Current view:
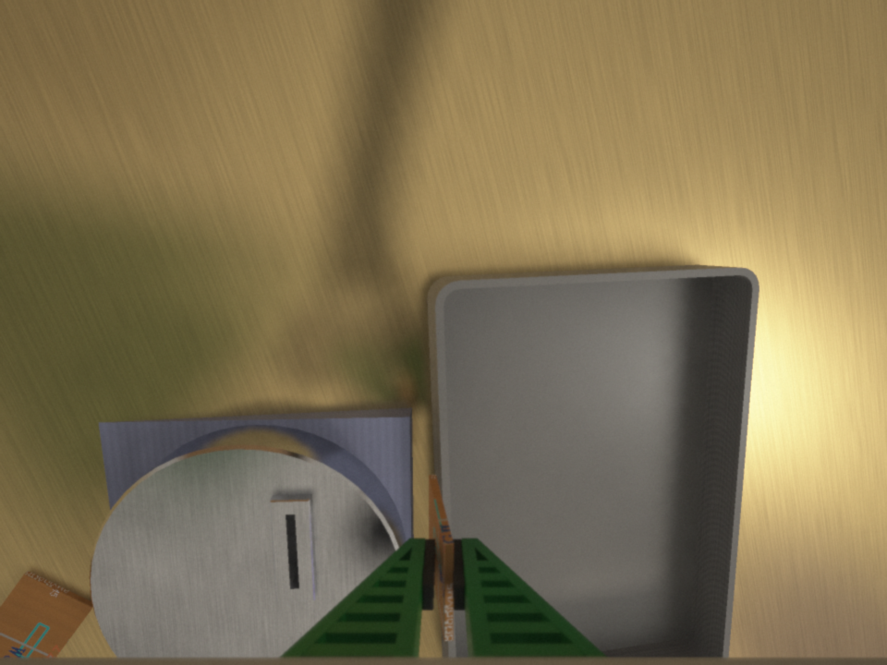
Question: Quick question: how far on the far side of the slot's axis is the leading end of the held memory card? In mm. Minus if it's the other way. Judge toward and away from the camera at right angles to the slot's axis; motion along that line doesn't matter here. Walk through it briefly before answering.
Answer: Leading end at x=432, y=514, slot at x=292, y=552
Gap along the axis ≈ 7.7 mm
Pushed straight in, it lands at x=431, y=499
Its miss has a component of 74.0 px to the near side
Scale that way ≈ 3.07 px/mm
Offset = 74.0 / 3.07 = 24.1 mm
So: -24.1
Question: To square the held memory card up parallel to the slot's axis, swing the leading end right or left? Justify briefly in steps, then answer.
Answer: Leading end at x=432, y=514
30 mm back along its center line: x=447, y=587
If it were straight, that would be at x=436, y=587
The difference has a component of 11.0 px right
At about 4.46 px/mm, that's 11.0 / 4.46 = 2.5 mm
Its tail end leans asin(2.5 / 30) = 5° that way, so its leading end points left
So: right
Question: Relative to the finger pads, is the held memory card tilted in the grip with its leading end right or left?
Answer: left
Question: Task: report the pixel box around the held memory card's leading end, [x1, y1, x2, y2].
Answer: [428, 474, 436, 552]
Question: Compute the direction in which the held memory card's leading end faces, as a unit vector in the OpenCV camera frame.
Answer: [-0.13, -0.18, 0.97]
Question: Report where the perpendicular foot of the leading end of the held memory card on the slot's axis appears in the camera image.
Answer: x=285, y=569
